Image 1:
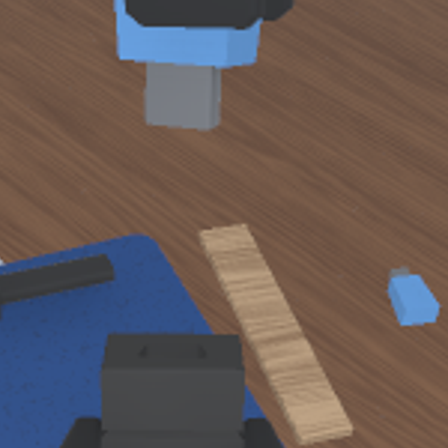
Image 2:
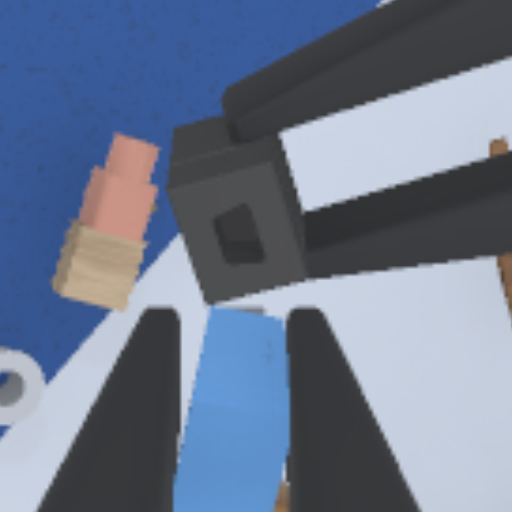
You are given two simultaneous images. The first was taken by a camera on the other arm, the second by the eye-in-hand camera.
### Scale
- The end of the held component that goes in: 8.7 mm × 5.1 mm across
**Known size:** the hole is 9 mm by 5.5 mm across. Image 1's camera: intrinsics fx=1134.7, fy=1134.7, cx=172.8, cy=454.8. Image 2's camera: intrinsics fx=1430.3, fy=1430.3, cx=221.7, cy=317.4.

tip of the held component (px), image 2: (237, 334)
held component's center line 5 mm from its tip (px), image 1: (186, 80)
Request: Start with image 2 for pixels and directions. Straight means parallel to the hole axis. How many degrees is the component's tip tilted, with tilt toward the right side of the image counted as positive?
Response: 1.6°
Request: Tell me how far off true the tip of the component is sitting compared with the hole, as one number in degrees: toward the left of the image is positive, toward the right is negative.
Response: -1.6°
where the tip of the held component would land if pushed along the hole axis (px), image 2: (239, 228)
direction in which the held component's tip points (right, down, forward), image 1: [-0.03, 0.92, 0.40]
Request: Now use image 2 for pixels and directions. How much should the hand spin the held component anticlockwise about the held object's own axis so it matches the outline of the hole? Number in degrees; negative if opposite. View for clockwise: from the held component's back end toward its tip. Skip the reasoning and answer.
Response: 27.4
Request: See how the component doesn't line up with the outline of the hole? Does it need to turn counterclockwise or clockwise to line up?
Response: counterclockwise
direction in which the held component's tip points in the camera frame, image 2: [0.04, -0.47, 0.88]
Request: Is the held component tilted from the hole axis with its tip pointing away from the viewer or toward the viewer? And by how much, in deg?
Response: away, 0.8 degrees
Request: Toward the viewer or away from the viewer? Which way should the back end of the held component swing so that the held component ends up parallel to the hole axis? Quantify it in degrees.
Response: away, 0.8 degrees
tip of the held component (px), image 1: (185, 124)
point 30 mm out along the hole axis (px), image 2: (236, 350)
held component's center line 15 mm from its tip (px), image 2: (232, 402)
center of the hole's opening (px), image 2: (238, 237)
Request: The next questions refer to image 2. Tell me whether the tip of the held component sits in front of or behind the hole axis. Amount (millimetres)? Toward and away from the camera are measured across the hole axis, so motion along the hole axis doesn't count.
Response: in front, 1 mm
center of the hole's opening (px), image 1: (173, 350)
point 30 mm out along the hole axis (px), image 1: (175, 111)
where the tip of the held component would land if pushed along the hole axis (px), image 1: (182, 351)
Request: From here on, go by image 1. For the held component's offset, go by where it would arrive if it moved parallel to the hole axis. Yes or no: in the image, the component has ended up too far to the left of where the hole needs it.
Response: No
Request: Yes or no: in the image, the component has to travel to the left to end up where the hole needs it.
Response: Yes
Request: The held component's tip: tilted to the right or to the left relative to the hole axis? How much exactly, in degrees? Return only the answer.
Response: left, 1.3 degrees
